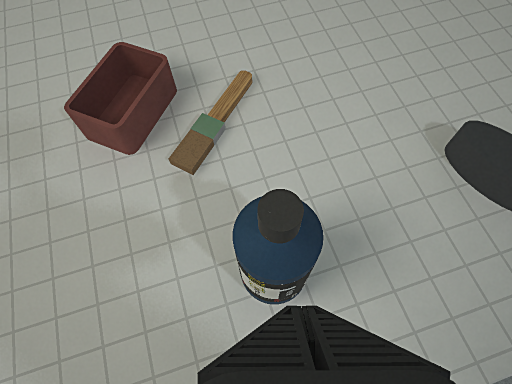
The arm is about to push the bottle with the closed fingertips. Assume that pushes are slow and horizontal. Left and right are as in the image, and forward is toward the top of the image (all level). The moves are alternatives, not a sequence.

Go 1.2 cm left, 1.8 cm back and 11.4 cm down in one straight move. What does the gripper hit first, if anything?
Nothing

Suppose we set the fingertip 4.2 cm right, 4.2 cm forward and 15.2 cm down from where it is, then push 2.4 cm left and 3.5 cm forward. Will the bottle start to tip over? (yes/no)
no
